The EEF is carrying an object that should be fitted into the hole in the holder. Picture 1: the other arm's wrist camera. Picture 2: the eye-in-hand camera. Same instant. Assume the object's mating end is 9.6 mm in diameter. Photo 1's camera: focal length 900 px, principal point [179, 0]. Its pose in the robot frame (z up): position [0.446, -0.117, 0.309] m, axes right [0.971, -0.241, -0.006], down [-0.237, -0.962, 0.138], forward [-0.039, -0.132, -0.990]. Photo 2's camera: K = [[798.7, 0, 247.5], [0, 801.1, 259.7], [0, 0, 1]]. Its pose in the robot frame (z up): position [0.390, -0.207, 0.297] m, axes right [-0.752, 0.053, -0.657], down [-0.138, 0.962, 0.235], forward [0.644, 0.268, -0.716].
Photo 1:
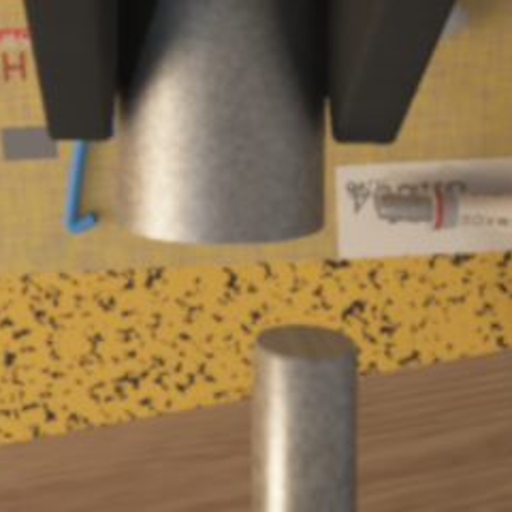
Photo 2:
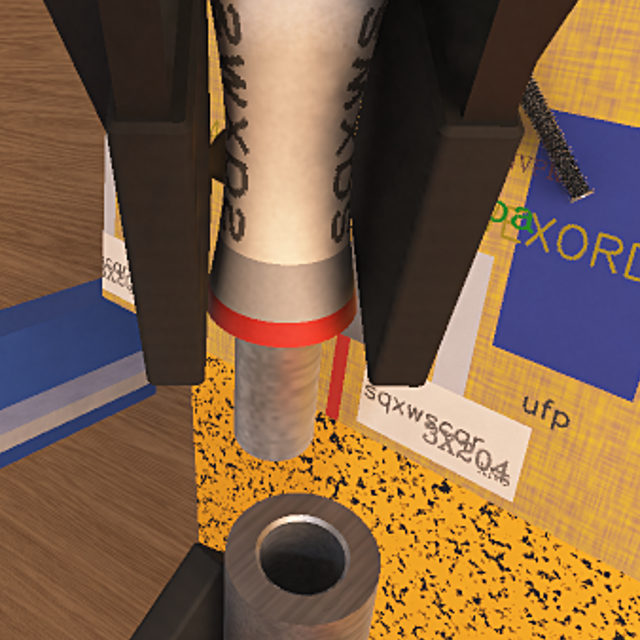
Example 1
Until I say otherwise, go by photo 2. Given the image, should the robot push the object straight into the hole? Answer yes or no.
No. Shift the object 5 mm right and 8 mm towards the camera. Then push it straight in.
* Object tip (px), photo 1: [305, 340]
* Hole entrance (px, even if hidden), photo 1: [218, 219]
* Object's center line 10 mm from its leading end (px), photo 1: [304, 450]
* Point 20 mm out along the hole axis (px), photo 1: [216, 448]
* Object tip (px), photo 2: [273, 432]
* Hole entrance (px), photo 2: [302, 553]
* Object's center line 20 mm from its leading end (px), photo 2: [281, 296]
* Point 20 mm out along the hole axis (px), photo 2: [314, 431]
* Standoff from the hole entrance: 12 mm
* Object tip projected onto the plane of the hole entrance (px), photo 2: [269, 499]
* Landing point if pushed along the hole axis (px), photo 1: [306, 212]
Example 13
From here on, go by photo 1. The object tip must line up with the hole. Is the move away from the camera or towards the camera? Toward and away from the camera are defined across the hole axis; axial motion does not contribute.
Towards
